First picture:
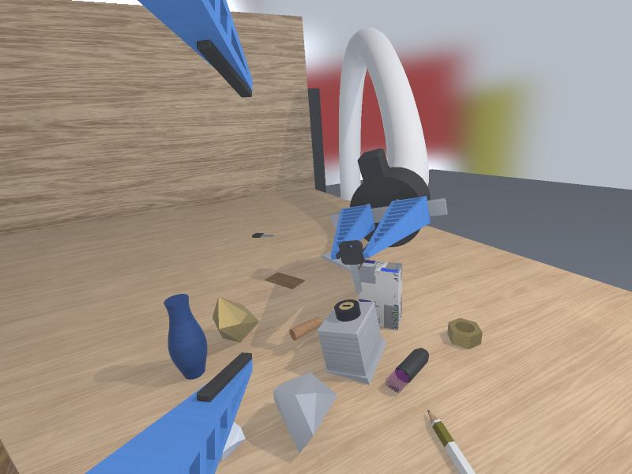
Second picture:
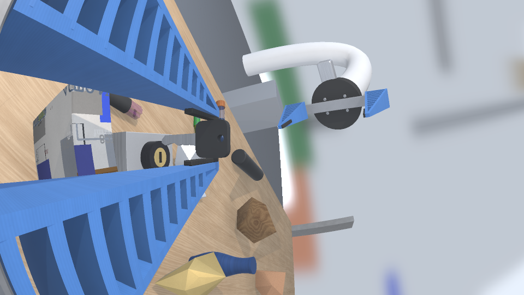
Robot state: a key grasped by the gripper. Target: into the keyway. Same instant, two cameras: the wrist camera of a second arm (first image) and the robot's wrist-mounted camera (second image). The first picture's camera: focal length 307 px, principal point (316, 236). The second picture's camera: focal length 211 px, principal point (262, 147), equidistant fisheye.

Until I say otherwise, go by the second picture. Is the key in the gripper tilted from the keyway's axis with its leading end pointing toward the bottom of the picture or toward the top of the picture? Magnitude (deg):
0°

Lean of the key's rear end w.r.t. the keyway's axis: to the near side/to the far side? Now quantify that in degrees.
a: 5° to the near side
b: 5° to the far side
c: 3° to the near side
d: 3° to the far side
a

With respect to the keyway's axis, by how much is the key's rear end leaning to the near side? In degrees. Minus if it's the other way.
5

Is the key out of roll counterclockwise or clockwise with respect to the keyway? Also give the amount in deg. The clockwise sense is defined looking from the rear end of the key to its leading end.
Can't tell exactly from this view: somewhere between 33° clockwise and 3° counterclockwise. A closer look or another angle would help.

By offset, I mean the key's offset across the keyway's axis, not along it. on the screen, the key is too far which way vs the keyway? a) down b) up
b

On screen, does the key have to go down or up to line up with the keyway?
Down

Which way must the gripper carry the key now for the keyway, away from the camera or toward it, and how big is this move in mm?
Away from the camera, 6.6 mm.
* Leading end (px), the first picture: (358, 293)
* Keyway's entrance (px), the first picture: (346, 305)
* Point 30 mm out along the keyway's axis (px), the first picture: (339, 274)
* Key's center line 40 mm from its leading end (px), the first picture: (351, 249)
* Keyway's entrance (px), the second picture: (160, 157)
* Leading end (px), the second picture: (163, 141)
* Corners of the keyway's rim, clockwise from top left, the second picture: (158, 151), (161, 151), (161, 162), (159, 162)
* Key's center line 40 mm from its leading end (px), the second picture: (216, 138)
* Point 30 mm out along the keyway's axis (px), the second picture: (197, 157)
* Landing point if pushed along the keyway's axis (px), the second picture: (153, 141)
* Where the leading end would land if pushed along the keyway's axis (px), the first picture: (360, 302)

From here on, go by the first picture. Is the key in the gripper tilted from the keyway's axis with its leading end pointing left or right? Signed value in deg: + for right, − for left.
-2

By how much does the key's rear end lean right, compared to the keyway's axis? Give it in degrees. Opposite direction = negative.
2
